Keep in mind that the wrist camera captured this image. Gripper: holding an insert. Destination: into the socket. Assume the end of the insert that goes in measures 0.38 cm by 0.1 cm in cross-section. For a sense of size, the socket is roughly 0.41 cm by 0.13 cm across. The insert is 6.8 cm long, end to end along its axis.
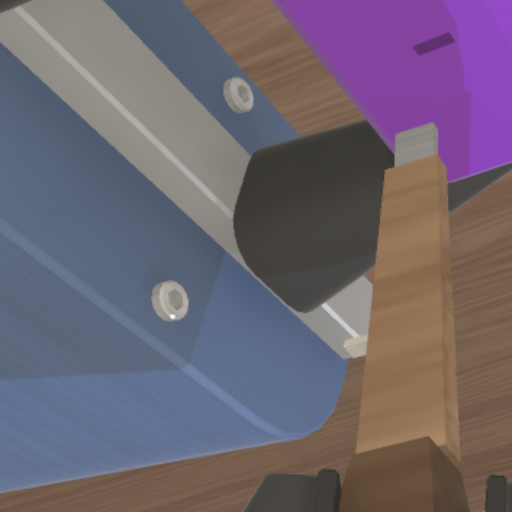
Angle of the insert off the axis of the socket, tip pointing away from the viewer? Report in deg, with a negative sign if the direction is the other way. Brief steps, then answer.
If it were straight, the insert would be seen about 44° from end-on
It's seen about 42° from end-on
Its rear end leans 44 - 42 = 2° toward the viewer, so its tip points away from the viewer
So: 2
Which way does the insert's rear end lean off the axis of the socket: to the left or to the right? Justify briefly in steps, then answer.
Tip at [416, 131]
30 mm back along its center line: [409, 400]
If it were straight, that would be at [388, 406]
The difference has a component of 20.7 px to the right
At about 13.37 px/mm, that's 20.7 / 13.37 = 1.5 mm
Its rear end leans asin(1.5 / 30) = 3° that way, so its tip points to the left
So: Right
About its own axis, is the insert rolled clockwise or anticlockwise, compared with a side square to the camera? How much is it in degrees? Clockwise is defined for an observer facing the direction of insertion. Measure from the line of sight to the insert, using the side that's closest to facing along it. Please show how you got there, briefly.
Across its tip, its midline runs from [398, 137] to [436, 125]
Square to the camera, that would run from [395, 130] to [437, 132]
So it's rolled about 26° anticlockwise
So: Anticlockwise, 26 degrees
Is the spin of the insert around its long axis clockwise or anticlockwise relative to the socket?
Clockwise
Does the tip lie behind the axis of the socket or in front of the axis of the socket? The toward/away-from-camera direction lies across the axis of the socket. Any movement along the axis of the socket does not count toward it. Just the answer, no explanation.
Behind
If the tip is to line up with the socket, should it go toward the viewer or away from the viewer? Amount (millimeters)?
Toward, 2.3 mm
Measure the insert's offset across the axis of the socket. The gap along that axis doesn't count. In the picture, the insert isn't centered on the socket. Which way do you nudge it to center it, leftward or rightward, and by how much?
Rightward, 0.7 mm
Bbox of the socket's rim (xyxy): [411, 32, 455, 56]
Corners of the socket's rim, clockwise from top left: [411, 46], [449, 32], [455, 42], [418, 56]
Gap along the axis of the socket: 9.8 mm
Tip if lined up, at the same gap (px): [426, 113]
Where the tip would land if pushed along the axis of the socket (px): [424, 61]
